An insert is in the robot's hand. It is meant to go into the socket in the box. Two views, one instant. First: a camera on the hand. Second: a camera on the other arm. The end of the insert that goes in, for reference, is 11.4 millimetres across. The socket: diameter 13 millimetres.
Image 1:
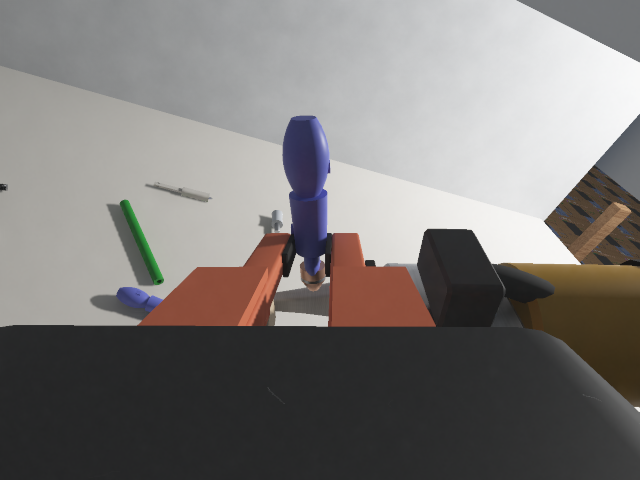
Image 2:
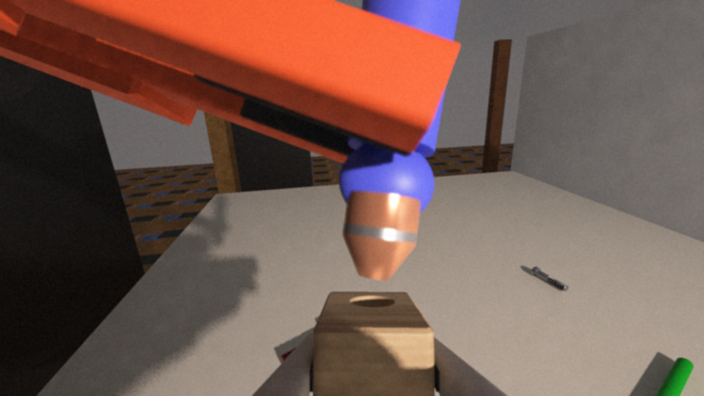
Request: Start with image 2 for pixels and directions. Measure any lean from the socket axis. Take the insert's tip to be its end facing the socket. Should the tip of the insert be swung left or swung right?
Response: It should be swung right.
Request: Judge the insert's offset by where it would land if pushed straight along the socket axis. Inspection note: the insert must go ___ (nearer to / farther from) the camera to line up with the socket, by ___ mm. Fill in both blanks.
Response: Farther from, 46.5 mm
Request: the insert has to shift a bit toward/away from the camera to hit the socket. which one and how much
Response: away, 46.5 mm
